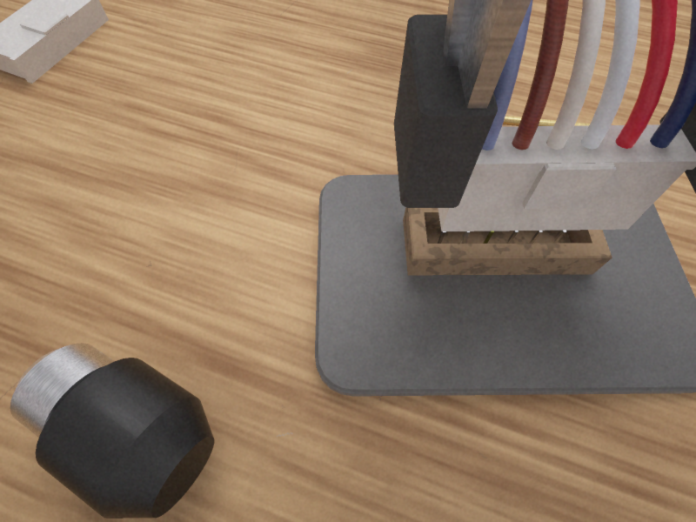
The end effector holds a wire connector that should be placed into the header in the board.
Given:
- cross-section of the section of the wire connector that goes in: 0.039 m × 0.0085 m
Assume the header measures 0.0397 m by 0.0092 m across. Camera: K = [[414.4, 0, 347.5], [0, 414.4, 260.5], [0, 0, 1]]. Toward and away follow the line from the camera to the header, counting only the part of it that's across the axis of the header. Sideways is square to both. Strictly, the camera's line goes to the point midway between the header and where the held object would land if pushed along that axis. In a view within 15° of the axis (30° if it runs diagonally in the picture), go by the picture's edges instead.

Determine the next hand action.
Swing the wire connector's top 2° right, pivoting on its leading end. Shift the wire connector 0.0027 m left and 0.0033 m away from the camera. Then slide it straight in.
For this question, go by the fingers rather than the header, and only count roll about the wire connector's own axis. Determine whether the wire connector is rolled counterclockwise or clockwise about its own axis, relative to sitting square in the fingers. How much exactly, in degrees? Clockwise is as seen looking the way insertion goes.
0°
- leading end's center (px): [529, 215]
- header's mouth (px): [506, 227]
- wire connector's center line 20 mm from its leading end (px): [571, 145]
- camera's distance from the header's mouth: 10.9 cm
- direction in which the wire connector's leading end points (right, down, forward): [0.01, 0.51, 0.86]
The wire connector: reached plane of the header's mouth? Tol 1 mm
no
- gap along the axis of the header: 0.0114 m
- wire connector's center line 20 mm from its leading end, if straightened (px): [574, 148]
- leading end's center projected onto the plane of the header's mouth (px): [510, 242]
